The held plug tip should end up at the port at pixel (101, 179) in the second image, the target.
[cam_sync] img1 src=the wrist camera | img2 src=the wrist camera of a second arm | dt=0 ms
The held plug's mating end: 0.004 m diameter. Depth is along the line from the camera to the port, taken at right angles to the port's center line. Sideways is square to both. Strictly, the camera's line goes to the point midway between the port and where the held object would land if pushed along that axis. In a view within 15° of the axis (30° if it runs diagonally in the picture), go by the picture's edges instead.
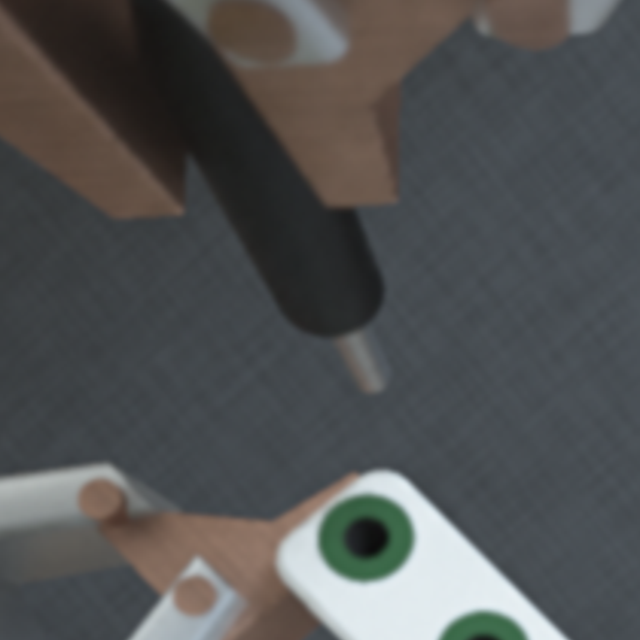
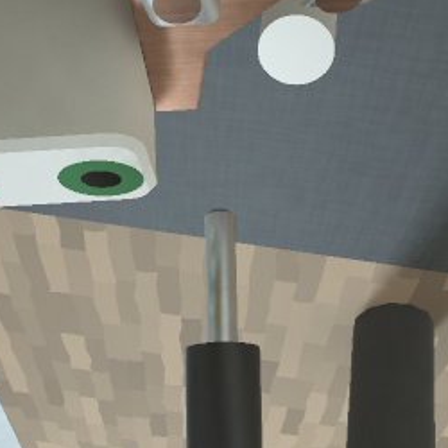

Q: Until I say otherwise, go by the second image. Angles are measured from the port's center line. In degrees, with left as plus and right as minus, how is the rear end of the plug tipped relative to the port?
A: +2°
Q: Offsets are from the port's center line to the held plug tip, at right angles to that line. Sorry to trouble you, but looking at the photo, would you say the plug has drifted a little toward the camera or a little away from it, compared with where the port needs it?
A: away
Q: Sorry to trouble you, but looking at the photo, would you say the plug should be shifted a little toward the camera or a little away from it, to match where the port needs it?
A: toward
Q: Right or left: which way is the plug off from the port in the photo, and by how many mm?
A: Right, 14 mm
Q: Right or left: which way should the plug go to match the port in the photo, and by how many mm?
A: Left, 14 mm
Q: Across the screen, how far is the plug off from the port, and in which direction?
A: 14 mm to the right
